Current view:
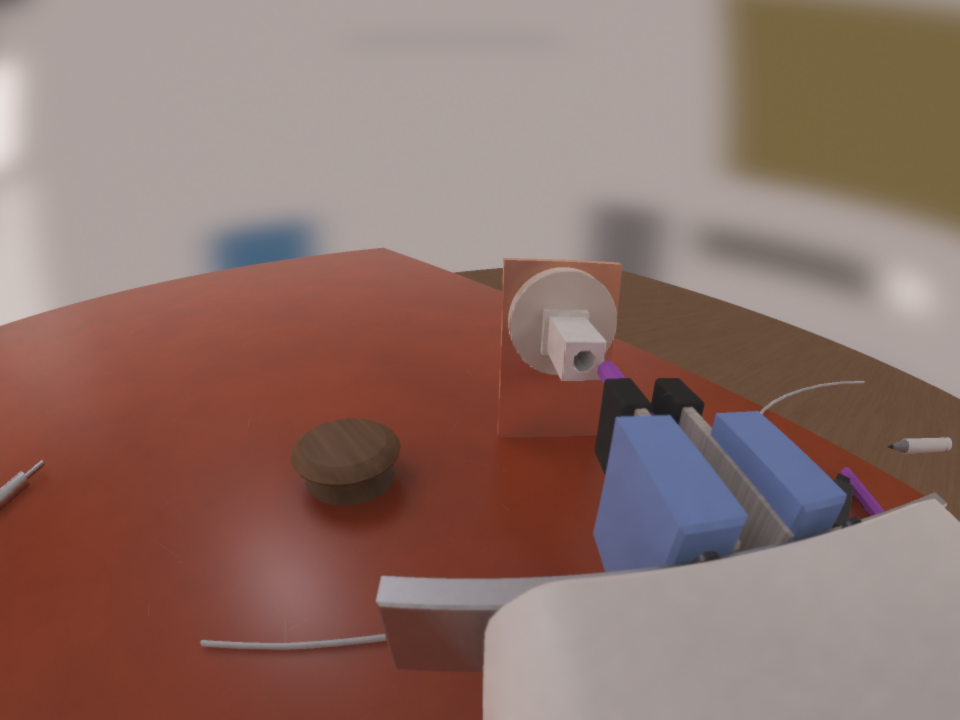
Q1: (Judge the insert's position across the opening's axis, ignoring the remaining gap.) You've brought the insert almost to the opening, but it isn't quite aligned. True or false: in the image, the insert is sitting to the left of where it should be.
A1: False
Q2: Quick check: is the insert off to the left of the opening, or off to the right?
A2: It's off to the right.
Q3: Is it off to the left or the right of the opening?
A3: right
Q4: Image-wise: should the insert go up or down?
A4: Up
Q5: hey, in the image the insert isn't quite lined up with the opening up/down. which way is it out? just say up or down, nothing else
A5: down
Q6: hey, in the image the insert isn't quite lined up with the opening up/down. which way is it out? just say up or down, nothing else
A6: down
